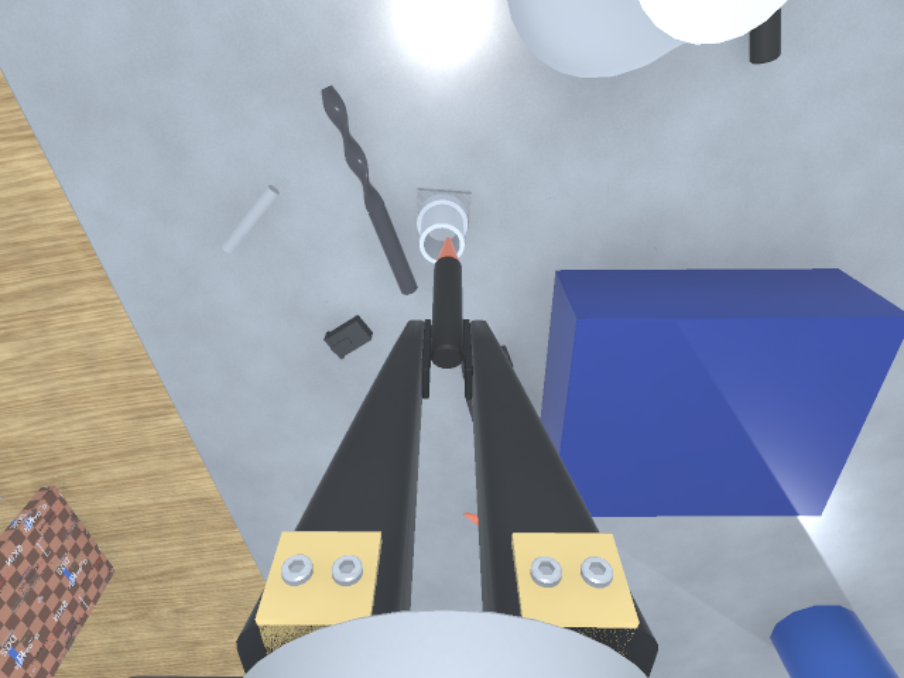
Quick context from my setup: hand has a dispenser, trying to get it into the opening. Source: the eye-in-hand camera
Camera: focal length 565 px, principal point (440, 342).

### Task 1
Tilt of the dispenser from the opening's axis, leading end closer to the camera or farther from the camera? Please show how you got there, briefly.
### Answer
If it were straight, the dispenser would be seen about 25° from end-on
It's seen about 32° from end-on
Its rear end leans 32 - 25 = 7° farther from the camera, so its leading end points closer to the camera
So: closer
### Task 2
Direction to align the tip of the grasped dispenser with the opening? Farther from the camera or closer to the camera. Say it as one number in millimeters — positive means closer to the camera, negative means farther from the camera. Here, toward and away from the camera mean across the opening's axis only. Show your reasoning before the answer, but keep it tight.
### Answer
Leading end at (448, 239), opening at (441, 244)
Gap along the axis ≈ 2.8 mm
Pushed straight in, it lands at (448, 236)
Its miss has a component of 8.4 px closer to the camera
Scale that way ≈ 2.16 px/mm
Offset = 8.4 / 2.16 = 3.9 mm
So: -3.9
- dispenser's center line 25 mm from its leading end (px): (447, 273)
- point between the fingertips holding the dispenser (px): (447, 332)
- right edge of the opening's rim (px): (460, 244)
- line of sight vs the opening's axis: 26 degrees
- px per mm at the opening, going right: 2.3
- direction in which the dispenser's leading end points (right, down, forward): [0.01, -0.67, 0.74]
